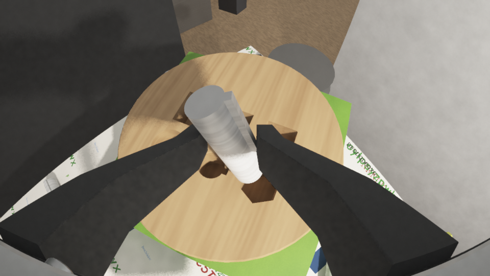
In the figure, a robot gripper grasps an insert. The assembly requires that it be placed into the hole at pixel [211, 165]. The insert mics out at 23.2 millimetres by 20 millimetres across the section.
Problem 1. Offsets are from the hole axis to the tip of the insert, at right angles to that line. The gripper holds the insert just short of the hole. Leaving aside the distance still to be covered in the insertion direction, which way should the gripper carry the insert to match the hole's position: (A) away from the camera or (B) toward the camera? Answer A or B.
A
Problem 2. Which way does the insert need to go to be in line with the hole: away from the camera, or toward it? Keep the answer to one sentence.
It needs to go away from the camera.
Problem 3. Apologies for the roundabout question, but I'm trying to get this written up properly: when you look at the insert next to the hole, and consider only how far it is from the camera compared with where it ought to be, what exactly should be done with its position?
Move it farther from the camera
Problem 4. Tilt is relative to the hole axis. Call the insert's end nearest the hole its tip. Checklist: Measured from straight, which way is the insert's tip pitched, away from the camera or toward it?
The tip is pitched 12° toward the camera.
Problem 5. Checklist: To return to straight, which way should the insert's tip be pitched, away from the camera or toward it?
The tip should be pitched 12° away from the camera.
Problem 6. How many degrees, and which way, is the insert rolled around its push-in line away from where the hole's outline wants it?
22° counterclockwise.
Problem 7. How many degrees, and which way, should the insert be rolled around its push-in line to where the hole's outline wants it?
22° clockwise.
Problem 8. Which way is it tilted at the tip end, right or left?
right
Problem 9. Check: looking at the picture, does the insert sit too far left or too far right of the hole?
Too far right
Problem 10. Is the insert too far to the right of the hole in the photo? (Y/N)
Y
